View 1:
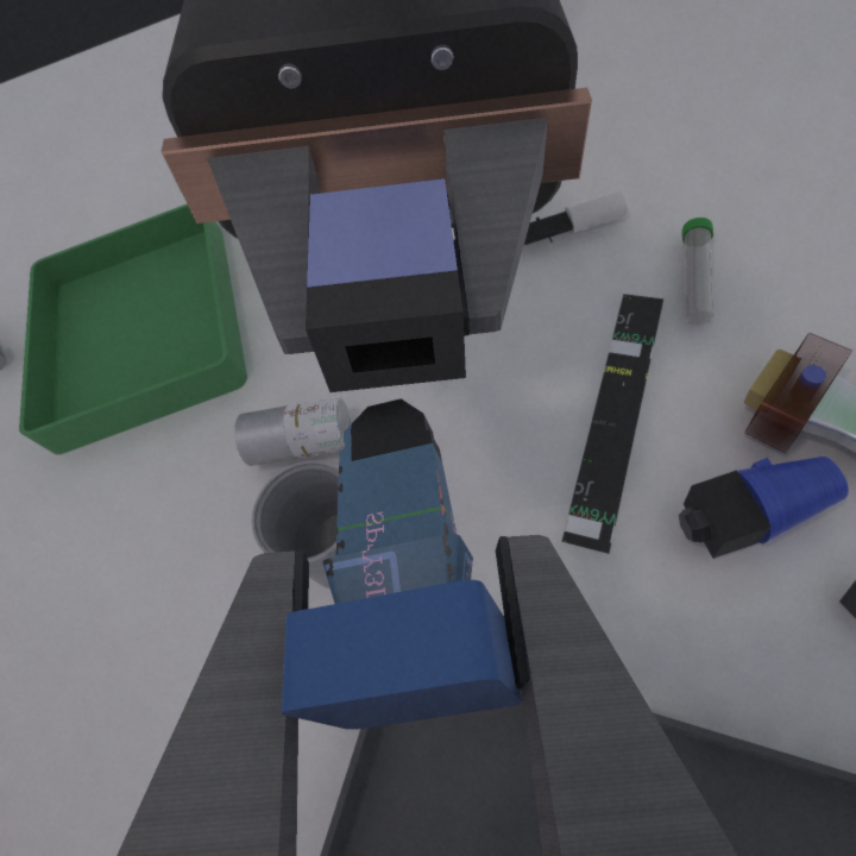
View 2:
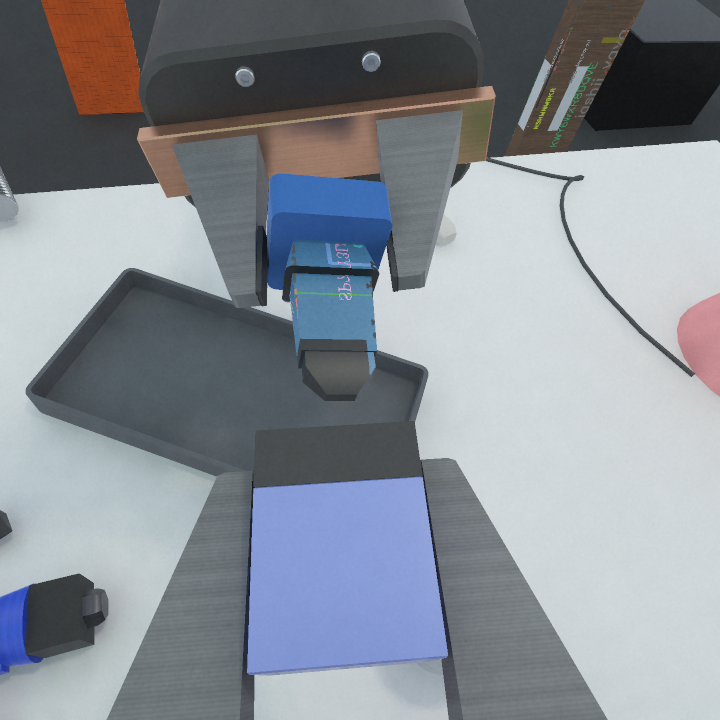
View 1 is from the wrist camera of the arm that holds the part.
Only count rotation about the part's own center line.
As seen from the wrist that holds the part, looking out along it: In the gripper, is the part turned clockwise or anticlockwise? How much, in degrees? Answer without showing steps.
15 degrees anticlockwise
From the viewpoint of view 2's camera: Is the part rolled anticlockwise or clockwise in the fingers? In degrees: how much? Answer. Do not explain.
15 degrees clockwise
